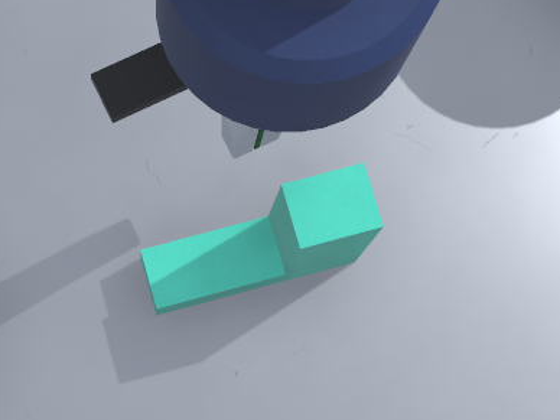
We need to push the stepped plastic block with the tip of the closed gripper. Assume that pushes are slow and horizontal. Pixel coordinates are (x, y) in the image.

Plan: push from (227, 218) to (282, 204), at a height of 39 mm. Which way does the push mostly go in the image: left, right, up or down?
right

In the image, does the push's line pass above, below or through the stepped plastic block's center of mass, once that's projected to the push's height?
Above it

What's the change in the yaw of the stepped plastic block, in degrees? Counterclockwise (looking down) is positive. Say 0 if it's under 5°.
-17
